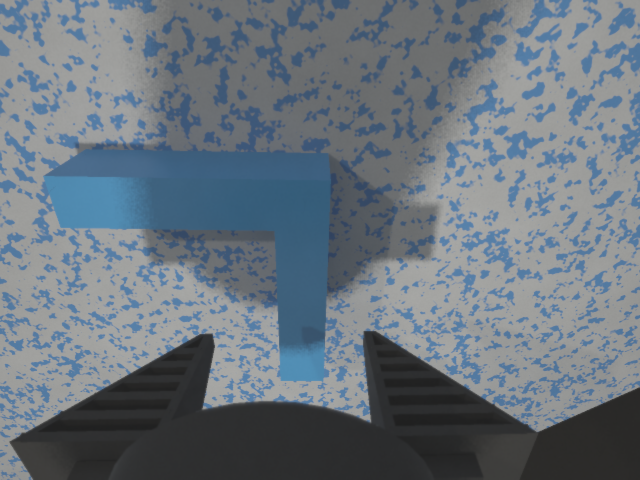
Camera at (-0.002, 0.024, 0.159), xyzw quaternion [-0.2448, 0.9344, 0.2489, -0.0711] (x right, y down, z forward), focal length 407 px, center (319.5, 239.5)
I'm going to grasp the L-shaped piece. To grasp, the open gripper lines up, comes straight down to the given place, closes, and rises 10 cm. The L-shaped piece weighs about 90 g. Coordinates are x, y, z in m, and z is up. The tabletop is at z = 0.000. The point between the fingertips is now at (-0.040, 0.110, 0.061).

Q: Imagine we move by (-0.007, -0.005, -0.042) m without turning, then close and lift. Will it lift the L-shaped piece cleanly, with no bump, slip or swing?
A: Yes

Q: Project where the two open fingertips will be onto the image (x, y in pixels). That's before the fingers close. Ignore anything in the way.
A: (257, 265) and (374, 263)

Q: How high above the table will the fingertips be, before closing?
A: 0.019 m
